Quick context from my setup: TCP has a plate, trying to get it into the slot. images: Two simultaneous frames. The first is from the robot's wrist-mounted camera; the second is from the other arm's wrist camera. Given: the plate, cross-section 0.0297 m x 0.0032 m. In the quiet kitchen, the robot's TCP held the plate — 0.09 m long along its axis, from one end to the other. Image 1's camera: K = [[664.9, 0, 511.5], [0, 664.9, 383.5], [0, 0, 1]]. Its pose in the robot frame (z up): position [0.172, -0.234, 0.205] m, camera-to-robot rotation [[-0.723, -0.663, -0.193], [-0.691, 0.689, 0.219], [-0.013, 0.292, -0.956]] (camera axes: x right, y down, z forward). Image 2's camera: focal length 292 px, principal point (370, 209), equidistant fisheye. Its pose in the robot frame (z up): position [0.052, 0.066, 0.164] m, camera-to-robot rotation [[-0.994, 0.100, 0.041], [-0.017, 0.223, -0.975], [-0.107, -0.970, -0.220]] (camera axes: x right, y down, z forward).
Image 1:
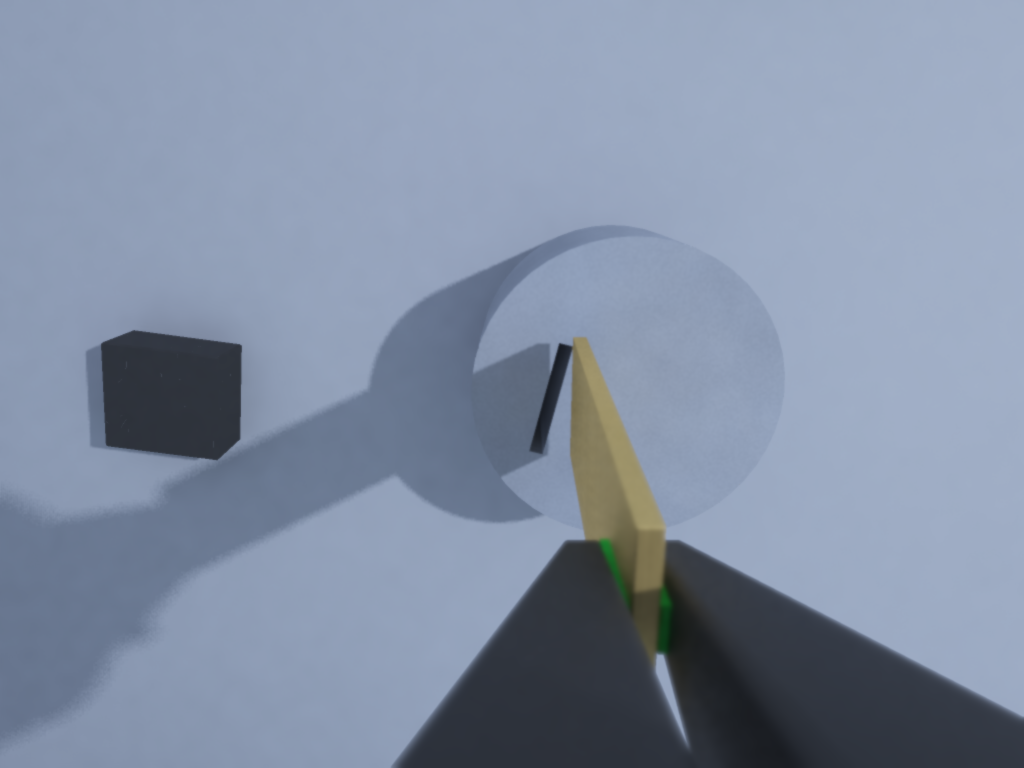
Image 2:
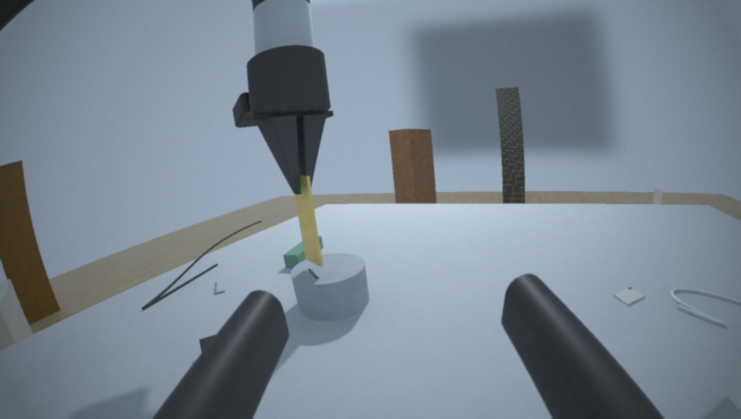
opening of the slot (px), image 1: (550, 400)
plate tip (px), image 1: (577, 396)
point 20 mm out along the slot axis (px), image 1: (554, 427)
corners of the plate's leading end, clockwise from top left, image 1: (572, 336), (586, 336), (582, 453), (569, 453)
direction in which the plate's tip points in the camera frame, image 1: [0.01, -0.29, 0.96]
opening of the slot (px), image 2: (312, 273)
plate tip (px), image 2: (314, 262)
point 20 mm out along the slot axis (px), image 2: (309, 255)
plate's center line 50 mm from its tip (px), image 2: (306, 216)
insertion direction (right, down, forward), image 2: [0.11, 0.97, 0.22]
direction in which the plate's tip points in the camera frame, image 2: [0.11, 0.97, 0.22]
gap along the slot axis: 9.3 mm
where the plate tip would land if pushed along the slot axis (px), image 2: (315, 270)
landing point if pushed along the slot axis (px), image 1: (574, 385)

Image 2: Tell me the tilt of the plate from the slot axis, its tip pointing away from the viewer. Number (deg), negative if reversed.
0

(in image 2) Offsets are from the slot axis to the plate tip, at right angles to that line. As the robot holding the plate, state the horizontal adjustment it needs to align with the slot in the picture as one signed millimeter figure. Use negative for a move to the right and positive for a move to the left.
+3.6 mm

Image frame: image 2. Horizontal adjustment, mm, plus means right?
-3.6 mm

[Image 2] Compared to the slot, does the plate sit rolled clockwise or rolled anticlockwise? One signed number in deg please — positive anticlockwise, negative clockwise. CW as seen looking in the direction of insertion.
14

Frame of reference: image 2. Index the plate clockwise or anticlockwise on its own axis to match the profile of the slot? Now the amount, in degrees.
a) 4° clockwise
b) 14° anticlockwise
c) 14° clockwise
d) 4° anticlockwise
c

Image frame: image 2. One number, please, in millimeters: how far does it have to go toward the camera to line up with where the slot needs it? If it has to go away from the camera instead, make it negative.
+6.3 mm

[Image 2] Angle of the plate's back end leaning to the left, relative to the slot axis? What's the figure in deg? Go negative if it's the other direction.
0
